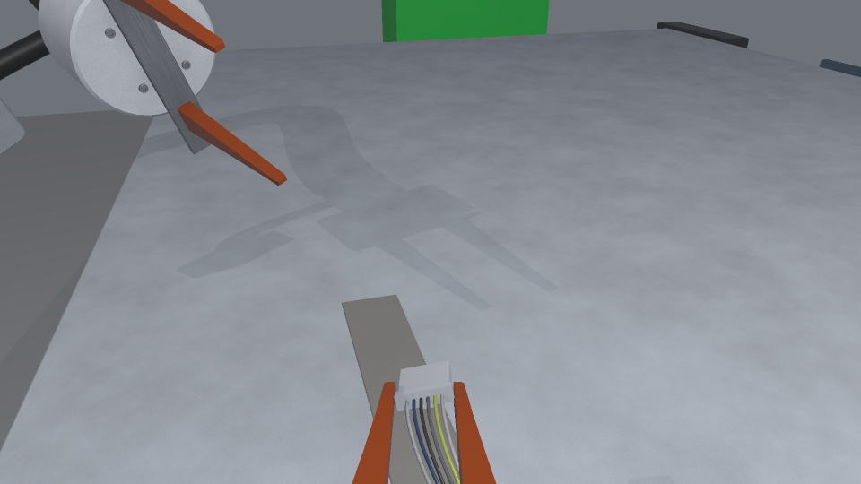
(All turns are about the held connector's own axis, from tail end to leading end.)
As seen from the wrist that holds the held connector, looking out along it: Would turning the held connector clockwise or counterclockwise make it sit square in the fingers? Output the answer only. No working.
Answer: clockwise
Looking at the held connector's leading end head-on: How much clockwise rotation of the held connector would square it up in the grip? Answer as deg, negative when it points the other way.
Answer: -13
